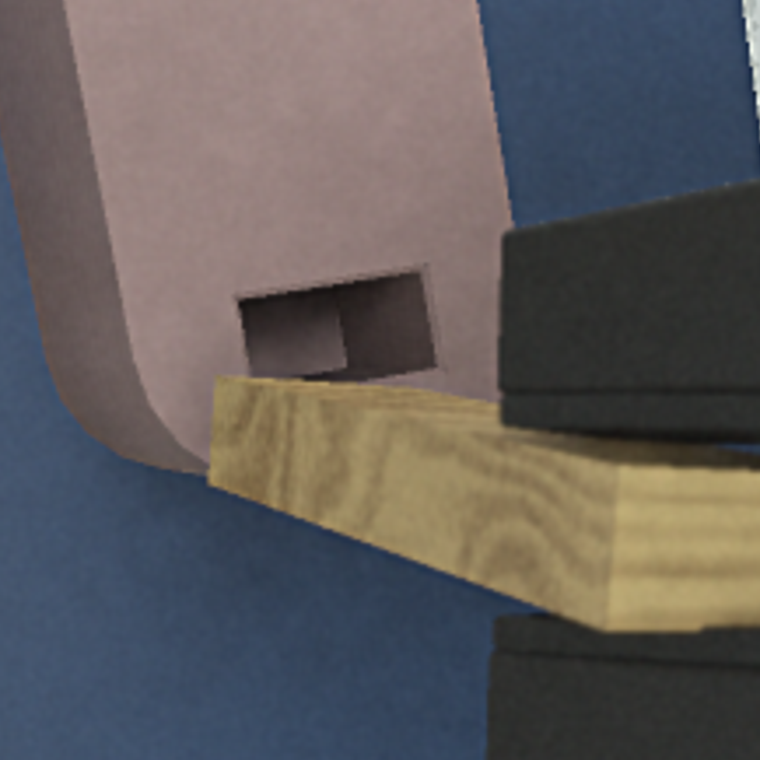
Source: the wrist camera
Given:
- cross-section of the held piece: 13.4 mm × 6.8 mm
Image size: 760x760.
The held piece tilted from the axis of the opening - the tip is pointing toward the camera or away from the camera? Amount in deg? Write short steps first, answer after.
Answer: Tip at (314, 434)
50 mm back along its center line: (721, 543)
If it were straight, that would be at (708, 469)
The difference has a component of 15.6 px away from the camera
At about 19.67 px/mm, that's 15.6 / 19.67 = 0.8 mm
Its back end leans asin(0.8 / 50) = 1° that way, so its tip points toward the camera
Answer: 1° toward
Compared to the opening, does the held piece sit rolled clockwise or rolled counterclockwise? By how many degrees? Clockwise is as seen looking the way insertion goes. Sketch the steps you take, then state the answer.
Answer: Across its tip, its midline runs from (310, 487) to (317, 381)
Matched to the opening, that would run from (322, 486) to (305, 382)
So it's rolled about 13° clockwise
Answer: 13° clockwise
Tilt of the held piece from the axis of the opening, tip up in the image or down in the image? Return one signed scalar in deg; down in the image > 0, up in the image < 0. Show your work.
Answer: Tip at (314, 434)
50 mm back along its center line: (721, 543)
If it were straight, that would be at (708, 469)
The difference has a component of 74.9 px down in the image
At about 22.86 px/mm, that's 74.9 / 22.86 = 3.3 mm
Its back end leans asin(3.3 / 50) = 4° that way, so its tip points up in the image
Answer: -4
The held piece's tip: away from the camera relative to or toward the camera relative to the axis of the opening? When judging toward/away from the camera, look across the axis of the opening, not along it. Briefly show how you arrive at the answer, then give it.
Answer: Tip at (314, 434), opening at (342, 334)
Gap along the axis ≈ 10.4 mm
Pushed straight in, it lands at (262, 430)
Its miss has a component of 79.2 px toward the camera
Scale that way ≈ 13.9 px/mm
Offset = 79.2 / 13.9 = 5.7 mm
Answer: toward
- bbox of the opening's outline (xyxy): [239, 270, 440, 401]
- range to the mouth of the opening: 14.5 cm
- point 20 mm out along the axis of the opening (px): (457, 330)
